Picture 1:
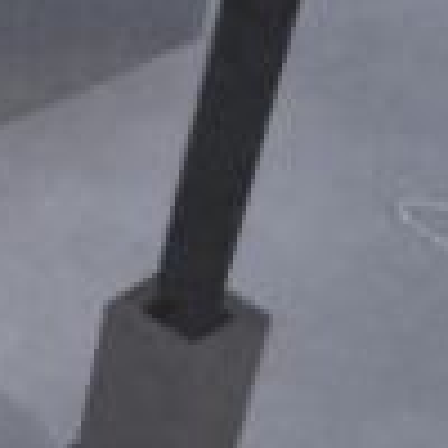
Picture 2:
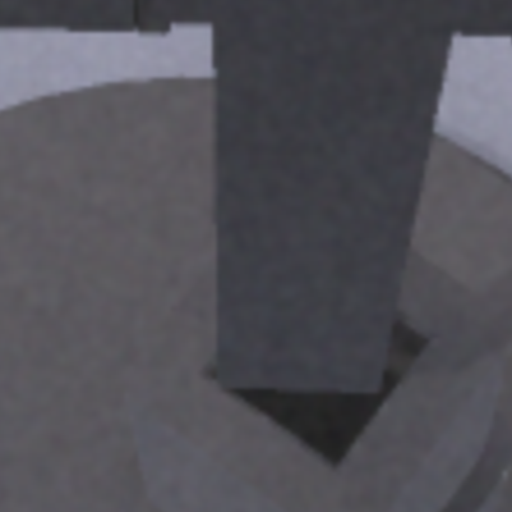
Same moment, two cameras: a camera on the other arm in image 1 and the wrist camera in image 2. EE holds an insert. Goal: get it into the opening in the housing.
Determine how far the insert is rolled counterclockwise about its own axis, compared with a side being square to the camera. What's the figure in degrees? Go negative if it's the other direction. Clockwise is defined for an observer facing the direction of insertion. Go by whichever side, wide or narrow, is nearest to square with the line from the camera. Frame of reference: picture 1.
3
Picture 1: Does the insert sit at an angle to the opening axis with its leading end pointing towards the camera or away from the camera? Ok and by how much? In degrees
towards, 1°
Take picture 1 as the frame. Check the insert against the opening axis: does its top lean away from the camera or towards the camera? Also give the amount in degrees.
away, 1°
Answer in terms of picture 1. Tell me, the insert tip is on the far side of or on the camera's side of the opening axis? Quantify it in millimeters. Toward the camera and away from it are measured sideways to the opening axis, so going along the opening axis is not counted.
camera's side, 1.2 mm
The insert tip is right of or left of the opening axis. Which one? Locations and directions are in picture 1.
left
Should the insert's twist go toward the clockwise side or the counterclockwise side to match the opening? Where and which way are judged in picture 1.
clockwise
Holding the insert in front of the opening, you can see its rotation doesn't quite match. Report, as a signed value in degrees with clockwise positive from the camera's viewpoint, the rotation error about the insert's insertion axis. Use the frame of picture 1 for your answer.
-34 degrees
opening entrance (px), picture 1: [188, 312]
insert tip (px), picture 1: [189, 283]
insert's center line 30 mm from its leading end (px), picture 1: [236, 92]
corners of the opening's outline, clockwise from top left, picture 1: [140, 308], [183, 282], [235, 315], [193, 342]
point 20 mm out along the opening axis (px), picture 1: [216, 192]
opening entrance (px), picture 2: [319, 355]
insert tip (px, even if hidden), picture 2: [301, 315]
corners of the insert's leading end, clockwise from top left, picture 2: [233, 245], [373, 250], [370, 386], [227, 381]
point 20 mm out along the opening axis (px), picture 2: [322, 253]
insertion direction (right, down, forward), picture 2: [-0.02, 0.40, 0.92]
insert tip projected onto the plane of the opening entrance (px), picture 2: [301, 342]
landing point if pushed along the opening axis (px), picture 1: [182, 315]
